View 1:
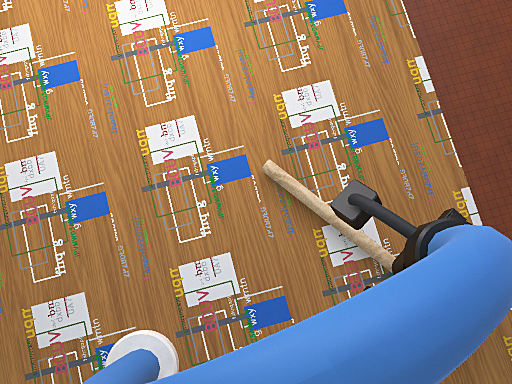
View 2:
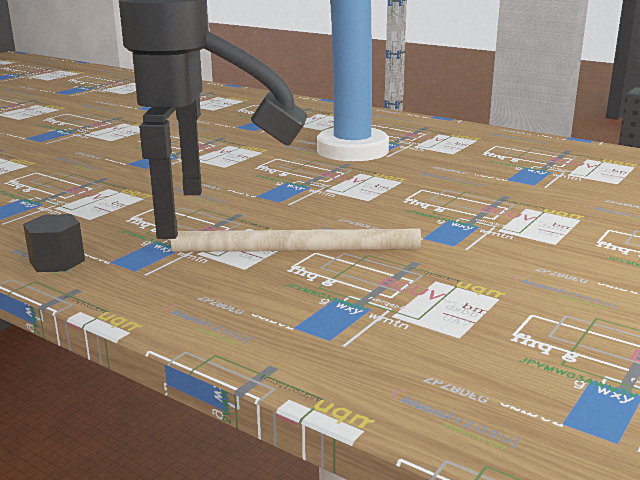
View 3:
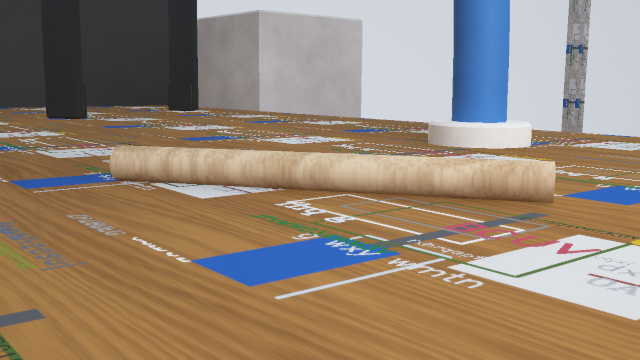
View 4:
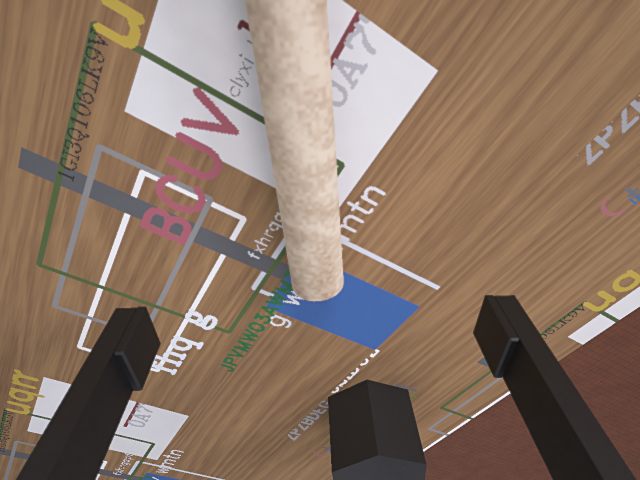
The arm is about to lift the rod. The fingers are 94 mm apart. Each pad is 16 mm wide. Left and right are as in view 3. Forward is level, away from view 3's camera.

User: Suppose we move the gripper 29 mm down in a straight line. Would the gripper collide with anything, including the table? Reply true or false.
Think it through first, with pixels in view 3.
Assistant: Path of the gripper's tip: (133, 113) to (134, 168)
Height above the table: 35 mm to 7 mm
Nothing is in the way.
Answer: false
